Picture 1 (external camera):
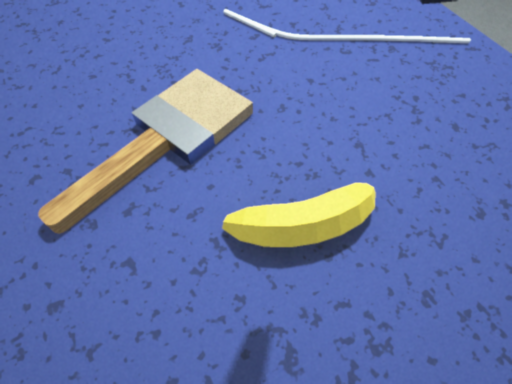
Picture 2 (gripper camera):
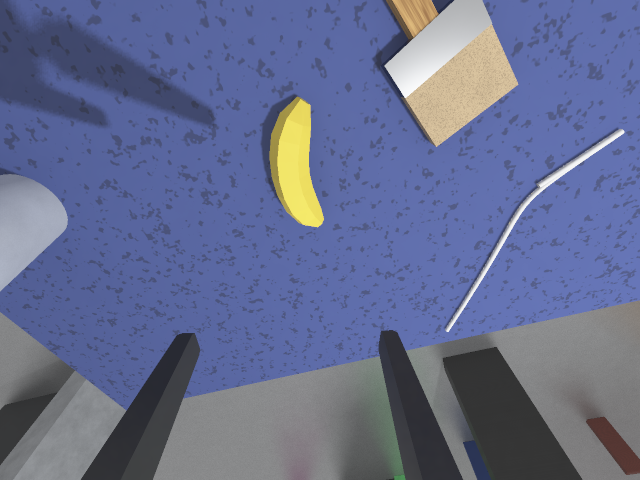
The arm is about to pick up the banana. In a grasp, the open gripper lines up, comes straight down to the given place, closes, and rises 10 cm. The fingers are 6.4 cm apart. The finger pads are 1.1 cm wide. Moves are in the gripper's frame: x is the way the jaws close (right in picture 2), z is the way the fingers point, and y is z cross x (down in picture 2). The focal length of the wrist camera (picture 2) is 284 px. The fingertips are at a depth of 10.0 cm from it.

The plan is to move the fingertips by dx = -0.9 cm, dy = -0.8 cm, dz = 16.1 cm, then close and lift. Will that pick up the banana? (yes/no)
yes

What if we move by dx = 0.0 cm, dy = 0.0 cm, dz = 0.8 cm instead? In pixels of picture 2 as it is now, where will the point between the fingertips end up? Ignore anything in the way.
(290, 321)

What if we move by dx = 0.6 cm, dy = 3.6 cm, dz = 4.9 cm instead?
(309, 312)
